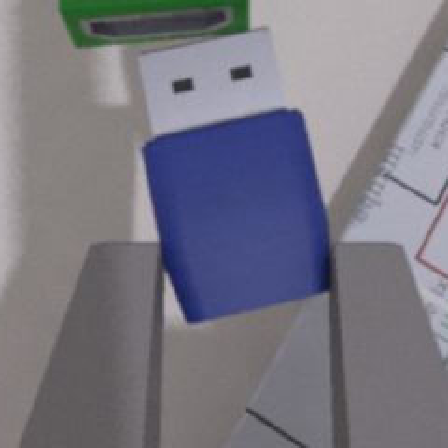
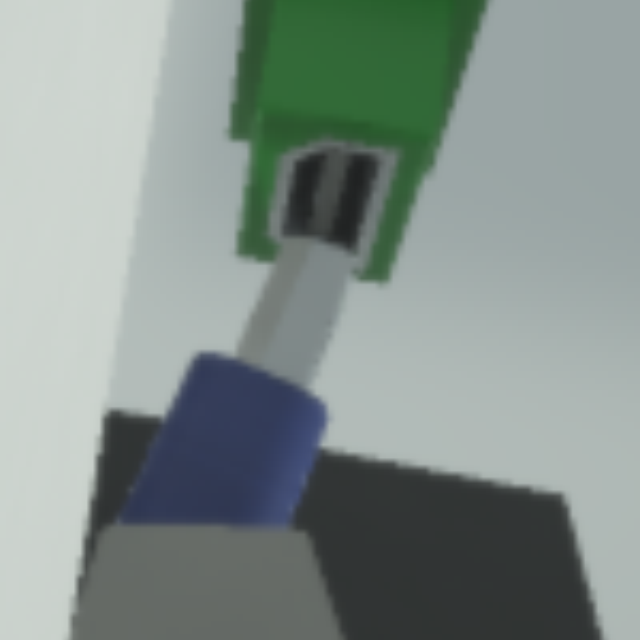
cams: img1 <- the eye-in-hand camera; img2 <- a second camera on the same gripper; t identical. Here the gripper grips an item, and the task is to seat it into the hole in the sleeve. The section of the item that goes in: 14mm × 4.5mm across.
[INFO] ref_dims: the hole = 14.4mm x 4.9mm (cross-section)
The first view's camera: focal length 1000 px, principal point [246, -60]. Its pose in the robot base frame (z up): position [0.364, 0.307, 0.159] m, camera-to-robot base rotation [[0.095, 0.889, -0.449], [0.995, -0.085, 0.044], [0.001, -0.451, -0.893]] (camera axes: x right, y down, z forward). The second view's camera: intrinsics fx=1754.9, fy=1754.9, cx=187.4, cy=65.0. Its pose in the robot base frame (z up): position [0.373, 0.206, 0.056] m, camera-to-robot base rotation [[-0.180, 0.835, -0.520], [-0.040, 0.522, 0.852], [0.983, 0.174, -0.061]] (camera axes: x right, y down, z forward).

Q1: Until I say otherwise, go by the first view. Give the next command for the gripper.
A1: Swing the item's back end 8 degrees left and 13 degrees to the near side, pivoting on its tip. Move the item 4.6 mm left. Then push it straight in.
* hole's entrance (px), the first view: [158, 24]
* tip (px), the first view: [203, 42]
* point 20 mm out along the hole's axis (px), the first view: [170, 213]
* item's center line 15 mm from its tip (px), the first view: [233, 183]
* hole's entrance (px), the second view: [327, 205]
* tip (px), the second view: [315, 274]
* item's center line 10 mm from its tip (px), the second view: [252, 419]
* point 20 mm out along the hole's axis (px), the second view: [276, 524]
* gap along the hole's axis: 2.5 mm
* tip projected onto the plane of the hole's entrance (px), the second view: [320, 239]
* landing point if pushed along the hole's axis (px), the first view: [201, 20]

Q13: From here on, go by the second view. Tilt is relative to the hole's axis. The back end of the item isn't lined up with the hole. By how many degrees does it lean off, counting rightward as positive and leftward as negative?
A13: -14°

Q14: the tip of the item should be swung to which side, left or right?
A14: left

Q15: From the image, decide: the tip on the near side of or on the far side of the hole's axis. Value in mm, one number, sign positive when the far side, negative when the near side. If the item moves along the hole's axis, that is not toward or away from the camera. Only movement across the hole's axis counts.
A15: 4.6
